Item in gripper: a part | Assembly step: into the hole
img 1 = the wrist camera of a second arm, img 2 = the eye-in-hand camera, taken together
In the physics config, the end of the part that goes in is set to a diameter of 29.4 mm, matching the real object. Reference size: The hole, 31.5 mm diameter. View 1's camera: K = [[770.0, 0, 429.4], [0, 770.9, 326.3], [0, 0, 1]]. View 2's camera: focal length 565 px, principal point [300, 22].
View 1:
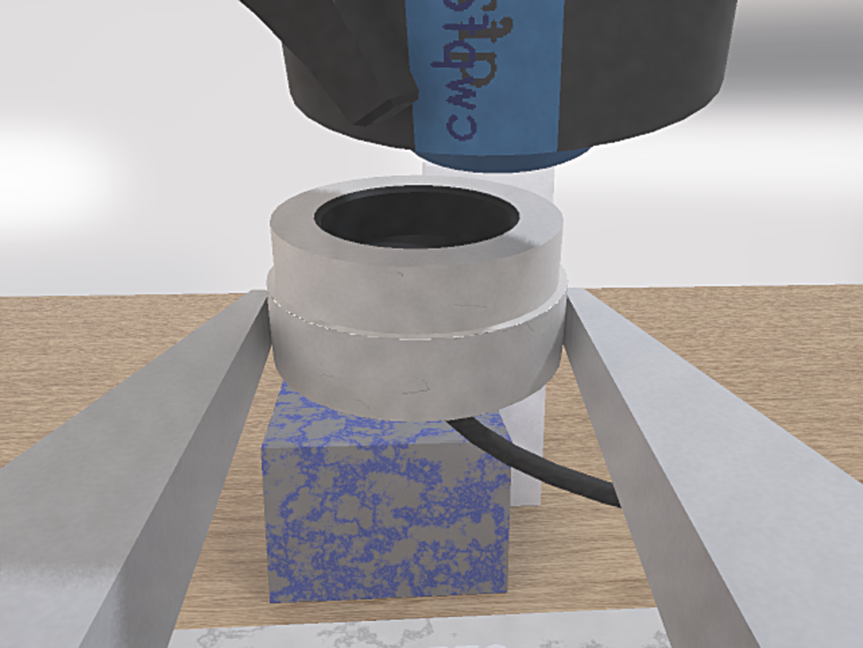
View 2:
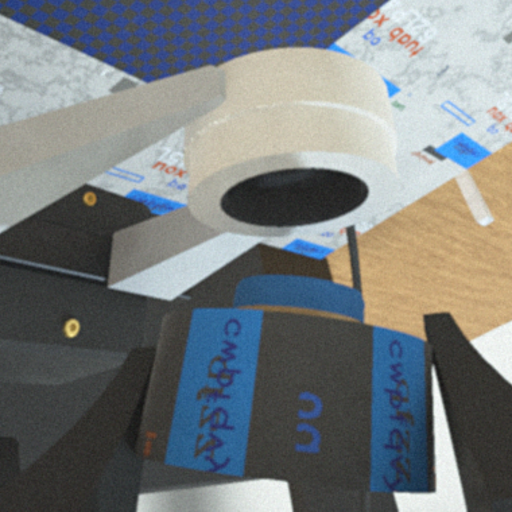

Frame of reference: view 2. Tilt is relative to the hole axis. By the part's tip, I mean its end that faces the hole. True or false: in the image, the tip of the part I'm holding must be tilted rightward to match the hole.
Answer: False
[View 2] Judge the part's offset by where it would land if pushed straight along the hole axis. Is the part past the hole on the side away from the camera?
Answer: Yes
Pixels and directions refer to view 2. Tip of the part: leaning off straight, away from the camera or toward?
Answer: Toward
